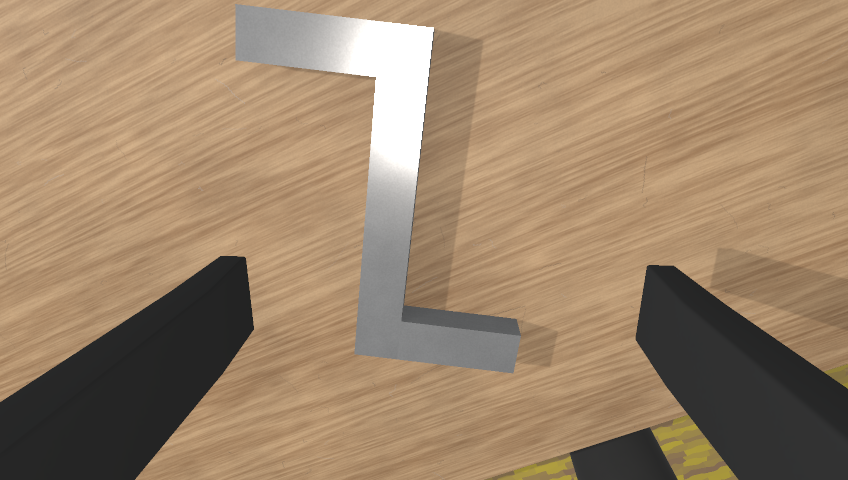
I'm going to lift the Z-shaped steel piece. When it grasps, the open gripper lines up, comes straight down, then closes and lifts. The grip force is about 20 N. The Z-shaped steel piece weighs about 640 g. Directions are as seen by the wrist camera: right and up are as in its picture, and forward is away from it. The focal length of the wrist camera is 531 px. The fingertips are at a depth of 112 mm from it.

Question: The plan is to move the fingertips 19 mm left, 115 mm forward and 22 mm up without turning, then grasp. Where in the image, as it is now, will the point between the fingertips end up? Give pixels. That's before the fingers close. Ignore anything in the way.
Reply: [389, 217]

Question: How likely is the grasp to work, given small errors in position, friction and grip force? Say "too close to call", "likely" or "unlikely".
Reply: too close to call
